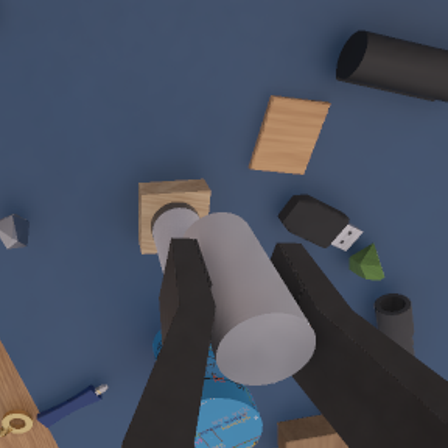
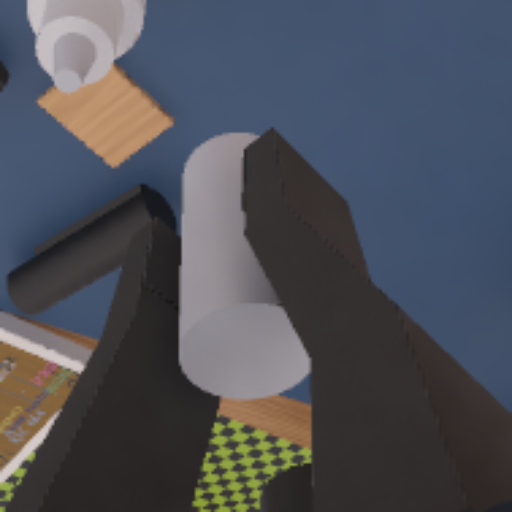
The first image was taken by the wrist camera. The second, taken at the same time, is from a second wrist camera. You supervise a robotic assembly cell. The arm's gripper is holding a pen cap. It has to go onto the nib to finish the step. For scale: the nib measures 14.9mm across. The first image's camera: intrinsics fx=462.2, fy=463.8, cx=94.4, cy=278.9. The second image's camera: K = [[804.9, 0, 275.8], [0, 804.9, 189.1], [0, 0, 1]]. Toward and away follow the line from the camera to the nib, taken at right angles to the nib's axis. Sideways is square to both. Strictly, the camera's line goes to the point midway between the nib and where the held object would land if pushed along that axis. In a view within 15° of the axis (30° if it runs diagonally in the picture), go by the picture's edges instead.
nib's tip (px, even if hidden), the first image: (215, 335)
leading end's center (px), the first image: (216, 244)
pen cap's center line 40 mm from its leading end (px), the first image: (261, 343)
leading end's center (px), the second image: (237, 177)
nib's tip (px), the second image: (67, 81)
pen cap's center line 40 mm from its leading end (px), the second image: (248, 341)
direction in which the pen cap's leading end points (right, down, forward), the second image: [-0.08, -0.59, 0.80]
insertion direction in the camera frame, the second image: [-0.07, -0.60, 0.80]
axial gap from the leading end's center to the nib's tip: 0.9 mm
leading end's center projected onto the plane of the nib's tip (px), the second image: (237, 174)
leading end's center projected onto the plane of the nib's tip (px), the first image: (215, 242)
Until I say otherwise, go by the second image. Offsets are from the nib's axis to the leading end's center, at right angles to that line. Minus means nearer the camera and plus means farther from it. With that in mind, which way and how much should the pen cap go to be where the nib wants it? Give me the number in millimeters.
-15.9 mm
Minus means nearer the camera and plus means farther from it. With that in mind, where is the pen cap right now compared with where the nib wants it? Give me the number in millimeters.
+15.9 mm
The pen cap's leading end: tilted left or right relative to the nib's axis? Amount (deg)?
0°
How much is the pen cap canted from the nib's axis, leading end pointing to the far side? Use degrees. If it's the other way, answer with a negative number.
+1
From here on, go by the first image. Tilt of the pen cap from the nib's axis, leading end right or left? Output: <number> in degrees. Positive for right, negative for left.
+1
